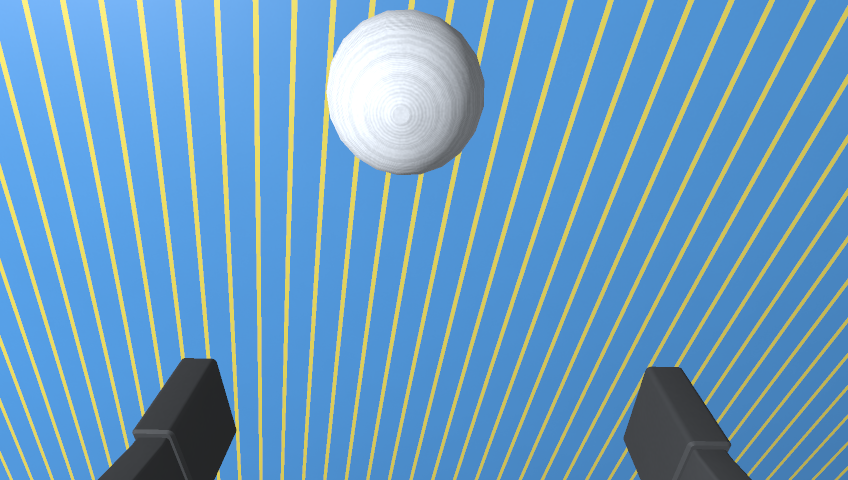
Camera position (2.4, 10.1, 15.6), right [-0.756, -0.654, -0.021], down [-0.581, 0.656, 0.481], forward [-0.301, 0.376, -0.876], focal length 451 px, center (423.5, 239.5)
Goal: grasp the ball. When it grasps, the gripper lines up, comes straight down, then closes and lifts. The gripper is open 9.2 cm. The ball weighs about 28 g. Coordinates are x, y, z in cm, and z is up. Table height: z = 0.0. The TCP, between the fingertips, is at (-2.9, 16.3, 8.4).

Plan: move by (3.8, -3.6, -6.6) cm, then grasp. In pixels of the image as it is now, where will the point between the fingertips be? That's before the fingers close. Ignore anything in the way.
(415, 101)

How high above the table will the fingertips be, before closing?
1.8 cm

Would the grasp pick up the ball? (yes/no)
yes

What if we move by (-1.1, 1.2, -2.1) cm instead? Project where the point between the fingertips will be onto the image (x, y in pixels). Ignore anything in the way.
(432, 381)

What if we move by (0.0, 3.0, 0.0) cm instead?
(351, 462)

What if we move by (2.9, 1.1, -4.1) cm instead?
(332, 264)

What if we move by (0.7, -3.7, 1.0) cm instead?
(540, 313)
